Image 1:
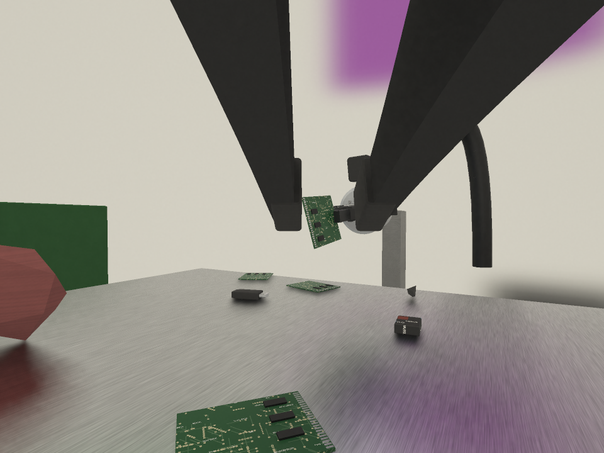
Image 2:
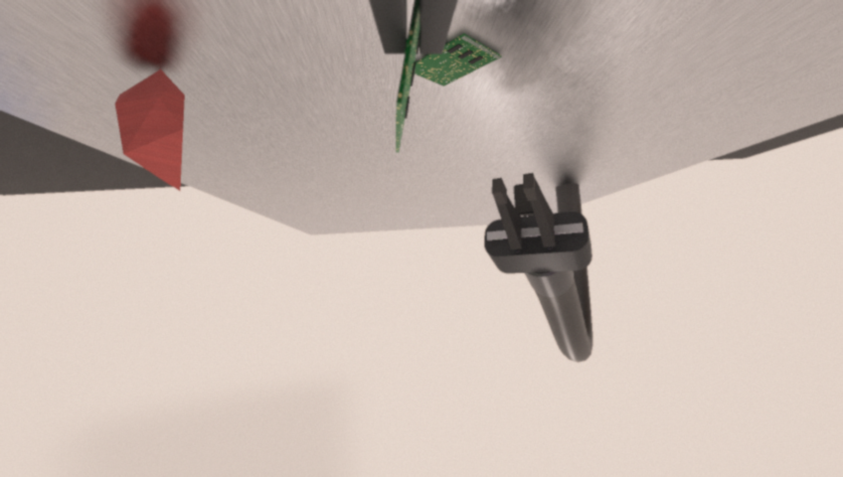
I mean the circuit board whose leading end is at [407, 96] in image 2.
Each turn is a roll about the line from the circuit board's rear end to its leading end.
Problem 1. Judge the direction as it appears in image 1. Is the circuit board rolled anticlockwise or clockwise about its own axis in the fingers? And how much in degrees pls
anticlockwise, 10 degrees
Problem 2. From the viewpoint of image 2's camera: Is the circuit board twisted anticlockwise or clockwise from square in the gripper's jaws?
clockwise
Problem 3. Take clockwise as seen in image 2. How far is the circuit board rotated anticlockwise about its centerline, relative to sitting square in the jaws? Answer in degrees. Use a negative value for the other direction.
-10
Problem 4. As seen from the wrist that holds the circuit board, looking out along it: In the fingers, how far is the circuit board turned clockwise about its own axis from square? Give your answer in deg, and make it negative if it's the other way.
10
